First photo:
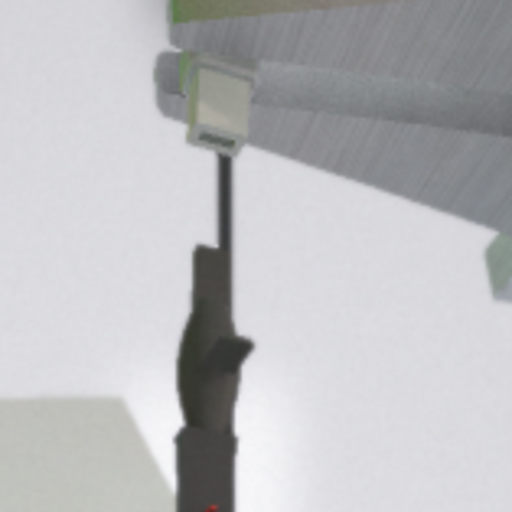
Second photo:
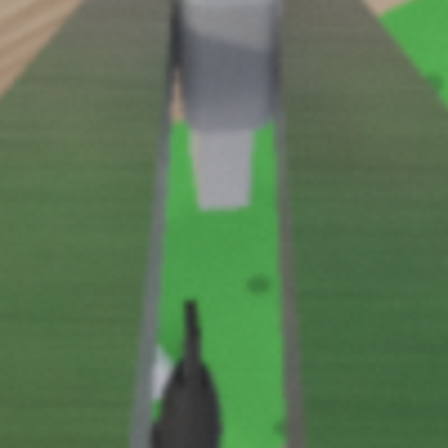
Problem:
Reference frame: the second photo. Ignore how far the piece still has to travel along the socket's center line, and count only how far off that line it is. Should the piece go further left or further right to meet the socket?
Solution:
right
